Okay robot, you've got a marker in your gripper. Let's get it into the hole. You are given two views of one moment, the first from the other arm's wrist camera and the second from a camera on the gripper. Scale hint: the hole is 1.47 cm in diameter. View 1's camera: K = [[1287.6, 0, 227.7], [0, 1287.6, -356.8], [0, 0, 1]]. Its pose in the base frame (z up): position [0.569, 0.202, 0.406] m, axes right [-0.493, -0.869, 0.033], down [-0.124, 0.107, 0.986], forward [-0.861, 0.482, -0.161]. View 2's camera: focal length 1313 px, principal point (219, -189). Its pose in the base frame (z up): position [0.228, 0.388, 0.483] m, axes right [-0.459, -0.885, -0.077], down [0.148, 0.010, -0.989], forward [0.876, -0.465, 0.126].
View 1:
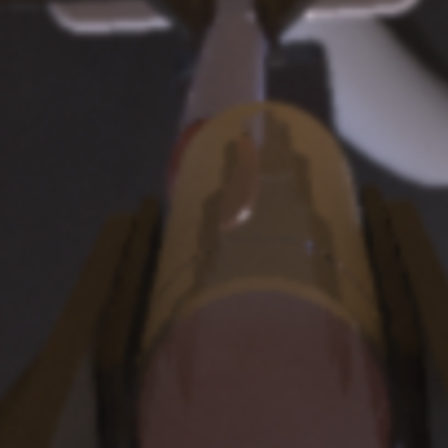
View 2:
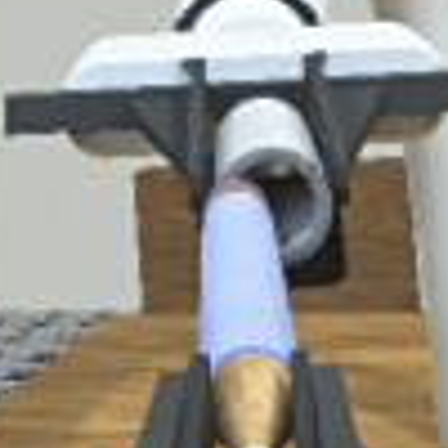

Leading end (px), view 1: (211, 186)
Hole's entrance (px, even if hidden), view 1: (263, 192)
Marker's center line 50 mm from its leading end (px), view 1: (227, 89)
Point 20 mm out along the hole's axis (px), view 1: (263, 141)
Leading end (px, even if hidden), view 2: (236, 212)
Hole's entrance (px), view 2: (272, 206)
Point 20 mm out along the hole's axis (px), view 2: (277, 237)
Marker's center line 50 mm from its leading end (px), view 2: (243, 298)
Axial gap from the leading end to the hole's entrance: 5 mm
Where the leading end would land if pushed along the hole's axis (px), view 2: (236, 205)
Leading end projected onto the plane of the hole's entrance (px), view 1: (209, 200)

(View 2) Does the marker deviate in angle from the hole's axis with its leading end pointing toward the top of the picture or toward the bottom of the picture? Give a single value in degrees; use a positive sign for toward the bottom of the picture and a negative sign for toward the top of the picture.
1

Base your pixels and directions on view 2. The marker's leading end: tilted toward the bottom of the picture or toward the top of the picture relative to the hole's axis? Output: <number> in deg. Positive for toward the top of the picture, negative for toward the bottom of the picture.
-1

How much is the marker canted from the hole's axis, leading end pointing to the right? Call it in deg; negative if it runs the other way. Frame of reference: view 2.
0
